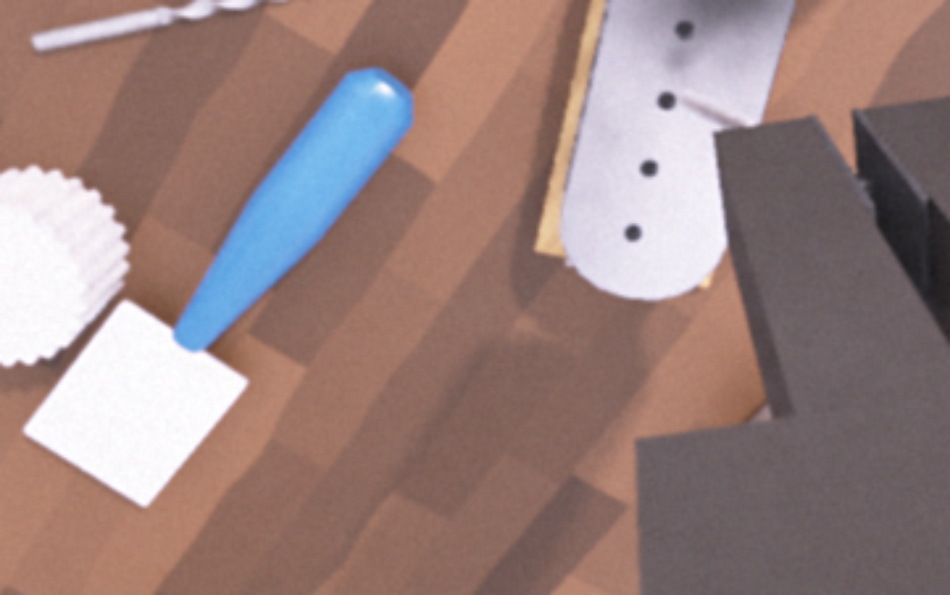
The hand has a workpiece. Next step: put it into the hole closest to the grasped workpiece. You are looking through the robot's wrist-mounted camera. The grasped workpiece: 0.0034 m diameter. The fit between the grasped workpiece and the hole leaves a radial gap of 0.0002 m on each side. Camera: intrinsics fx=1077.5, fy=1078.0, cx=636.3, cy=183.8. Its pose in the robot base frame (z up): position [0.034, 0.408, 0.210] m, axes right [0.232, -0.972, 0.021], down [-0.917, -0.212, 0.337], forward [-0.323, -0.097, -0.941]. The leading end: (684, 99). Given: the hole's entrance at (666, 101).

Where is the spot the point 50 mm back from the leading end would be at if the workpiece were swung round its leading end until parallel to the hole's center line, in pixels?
(710, 205)

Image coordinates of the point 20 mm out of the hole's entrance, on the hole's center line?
(672, 134)

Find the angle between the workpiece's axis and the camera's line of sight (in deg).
26.6 degrees

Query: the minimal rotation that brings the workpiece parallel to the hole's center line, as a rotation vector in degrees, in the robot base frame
[-19, -8, 0]

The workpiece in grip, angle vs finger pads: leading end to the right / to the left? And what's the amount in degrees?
Left, 20.3 degrees

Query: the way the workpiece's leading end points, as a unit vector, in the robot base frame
[-0.13, 0.32, -0.94]

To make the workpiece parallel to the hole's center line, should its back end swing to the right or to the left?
Left

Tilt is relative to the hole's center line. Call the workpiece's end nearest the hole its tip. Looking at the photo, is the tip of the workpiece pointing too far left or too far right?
It's pointing too far left.

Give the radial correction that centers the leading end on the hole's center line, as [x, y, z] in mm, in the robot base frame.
[-3.9, 1.6, 0.0]

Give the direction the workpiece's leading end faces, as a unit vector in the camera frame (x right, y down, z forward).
[-0.36, -0.27, 0.89]

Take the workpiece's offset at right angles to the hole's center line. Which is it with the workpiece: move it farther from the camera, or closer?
Move it farther from the camera, 2.8 mm.

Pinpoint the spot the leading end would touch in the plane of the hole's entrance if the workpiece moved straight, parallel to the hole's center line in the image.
(680, 82)
